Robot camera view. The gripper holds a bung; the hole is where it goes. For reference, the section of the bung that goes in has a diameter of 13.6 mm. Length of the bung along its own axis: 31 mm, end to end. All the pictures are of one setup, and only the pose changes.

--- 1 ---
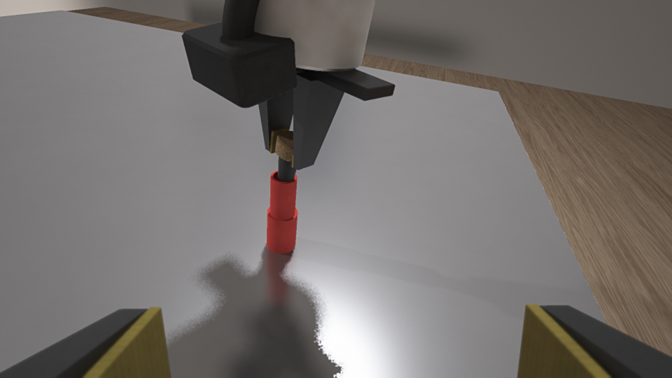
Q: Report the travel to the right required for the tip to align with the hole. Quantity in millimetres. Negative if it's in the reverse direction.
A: -1

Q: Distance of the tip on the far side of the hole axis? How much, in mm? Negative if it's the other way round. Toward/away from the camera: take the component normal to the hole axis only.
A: -2

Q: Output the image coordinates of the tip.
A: (286, 176)

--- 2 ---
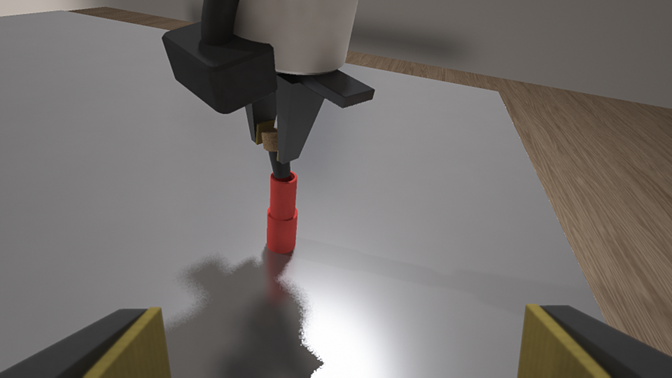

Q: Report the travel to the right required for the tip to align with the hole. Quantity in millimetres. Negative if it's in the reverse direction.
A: 1

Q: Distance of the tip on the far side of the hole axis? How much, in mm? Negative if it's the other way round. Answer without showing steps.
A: -1

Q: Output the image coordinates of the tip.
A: (282, 175)

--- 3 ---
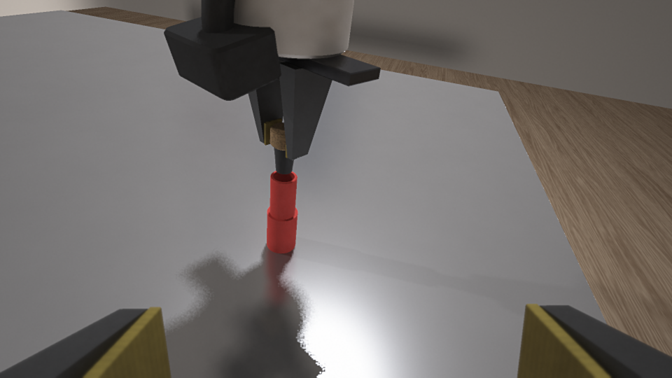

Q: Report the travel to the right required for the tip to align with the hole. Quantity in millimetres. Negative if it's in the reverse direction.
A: 0

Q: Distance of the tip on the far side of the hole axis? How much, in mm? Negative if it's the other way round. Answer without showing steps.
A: 0

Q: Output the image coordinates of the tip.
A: (284, 170)

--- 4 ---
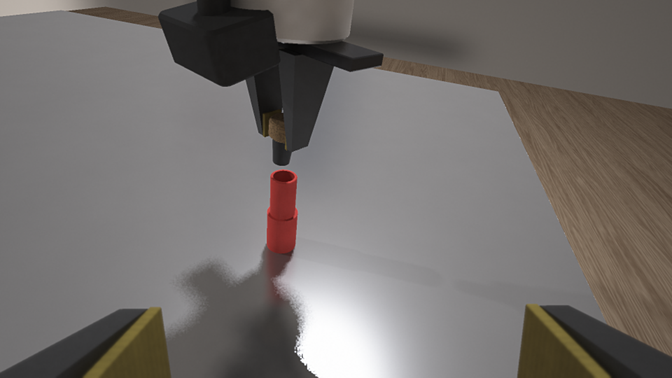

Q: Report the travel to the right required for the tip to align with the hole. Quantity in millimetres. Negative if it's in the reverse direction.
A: 2

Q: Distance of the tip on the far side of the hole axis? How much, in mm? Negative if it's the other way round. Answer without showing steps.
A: -1

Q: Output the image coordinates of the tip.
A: (281, 161)

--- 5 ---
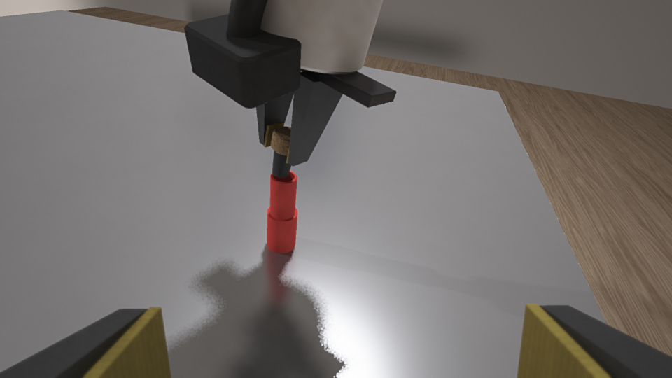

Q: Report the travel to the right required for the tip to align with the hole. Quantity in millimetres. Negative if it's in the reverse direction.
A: 2

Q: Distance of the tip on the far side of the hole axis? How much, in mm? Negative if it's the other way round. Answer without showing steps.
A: -1

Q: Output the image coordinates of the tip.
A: (280, 173)
